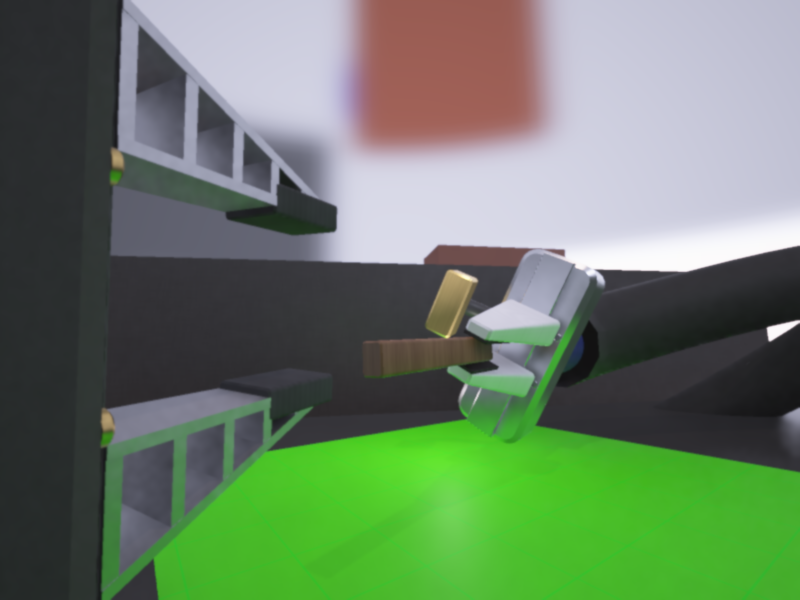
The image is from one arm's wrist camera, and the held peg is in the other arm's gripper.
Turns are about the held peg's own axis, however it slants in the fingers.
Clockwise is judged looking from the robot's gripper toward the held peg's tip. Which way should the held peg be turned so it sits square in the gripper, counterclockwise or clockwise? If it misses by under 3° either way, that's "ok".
Counterclockwise

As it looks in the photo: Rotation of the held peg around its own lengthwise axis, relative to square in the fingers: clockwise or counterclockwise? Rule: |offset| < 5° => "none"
Counterclockwise

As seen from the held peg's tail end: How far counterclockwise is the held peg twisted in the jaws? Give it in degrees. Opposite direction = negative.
-29

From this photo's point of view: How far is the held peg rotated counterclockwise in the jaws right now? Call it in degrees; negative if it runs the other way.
29
